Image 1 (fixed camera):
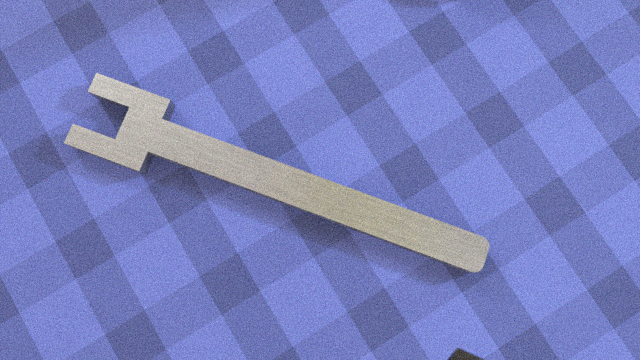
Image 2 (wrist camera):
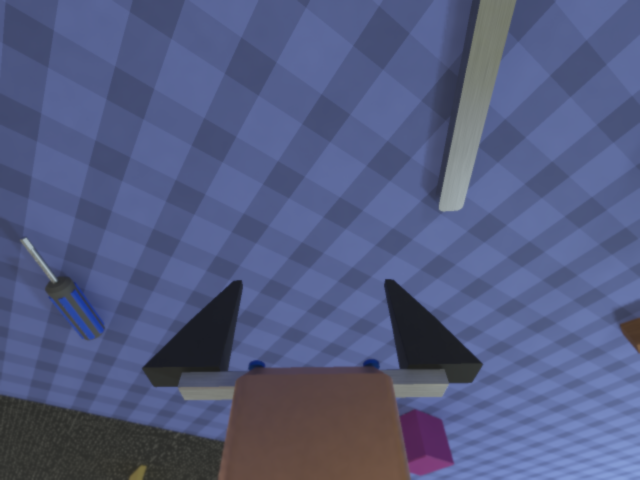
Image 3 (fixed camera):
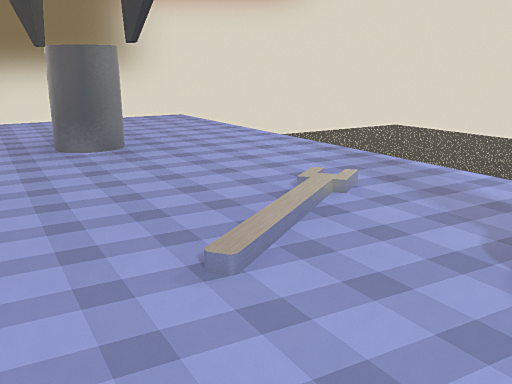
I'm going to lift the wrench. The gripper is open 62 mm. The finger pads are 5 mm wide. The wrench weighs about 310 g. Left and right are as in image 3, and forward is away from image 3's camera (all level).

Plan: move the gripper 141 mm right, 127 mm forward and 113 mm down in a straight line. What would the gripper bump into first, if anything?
The wrench
